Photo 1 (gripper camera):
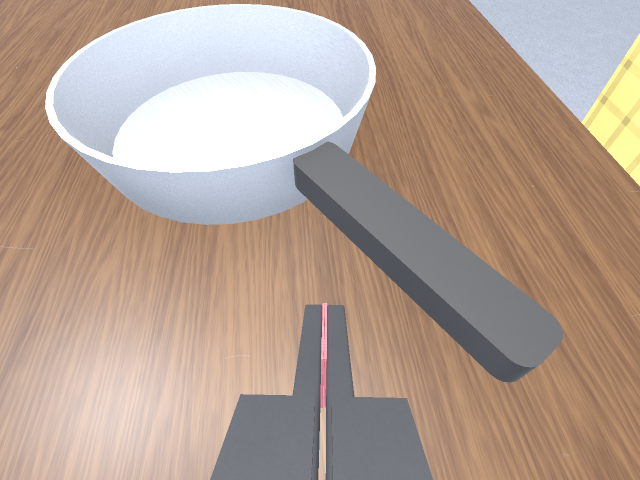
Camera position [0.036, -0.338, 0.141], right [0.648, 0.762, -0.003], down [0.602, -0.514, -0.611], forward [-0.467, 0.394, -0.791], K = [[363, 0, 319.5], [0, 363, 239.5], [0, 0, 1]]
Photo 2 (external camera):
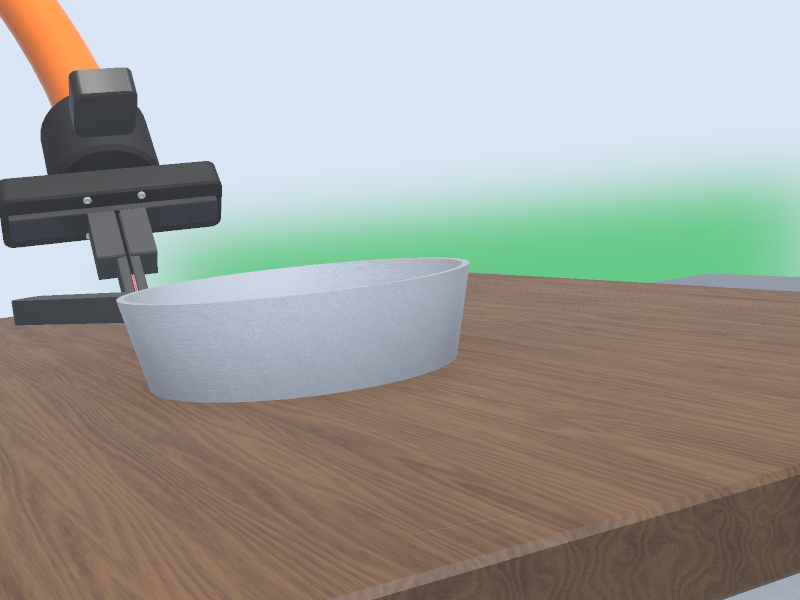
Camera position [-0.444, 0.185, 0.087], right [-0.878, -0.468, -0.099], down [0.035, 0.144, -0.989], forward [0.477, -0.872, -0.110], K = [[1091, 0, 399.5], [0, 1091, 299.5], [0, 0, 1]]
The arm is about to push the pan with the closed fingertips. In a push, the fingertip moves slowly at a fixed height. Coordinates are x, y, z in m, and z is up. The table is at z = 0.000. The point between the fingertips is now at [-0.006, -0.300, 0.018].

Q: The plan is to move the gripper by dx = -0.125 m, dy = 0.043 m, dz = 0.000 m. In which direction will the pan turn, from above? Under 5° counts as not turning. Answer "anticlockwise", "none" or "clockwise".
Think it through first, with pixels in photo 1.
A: The push goes from [324, 322] to [238, 123].
In photo 1, it goes mostly up.
The center of mass is at [235, 120]. Projected to the push's height, it's at [234, 115].
The push's line passes through the center of mass.
Pushing up, through the center of mass, slides it with almost no turn.
Answer: none

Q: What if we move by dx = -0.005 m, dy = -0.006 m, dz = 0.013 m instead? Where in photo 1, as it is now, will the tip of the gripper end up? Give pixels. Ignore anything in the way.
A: [301, 305]

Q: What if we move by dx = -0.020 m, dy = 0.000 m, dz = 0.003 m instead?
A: [290, 282]

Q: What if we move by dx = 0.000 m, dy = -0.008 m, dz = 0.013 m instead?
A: [306, 319]

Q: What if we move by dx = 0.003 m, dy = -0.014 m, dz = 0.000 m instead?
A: [299, 353]

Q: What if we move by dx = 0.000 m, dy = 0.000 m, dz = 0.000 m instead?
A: [325, 321]
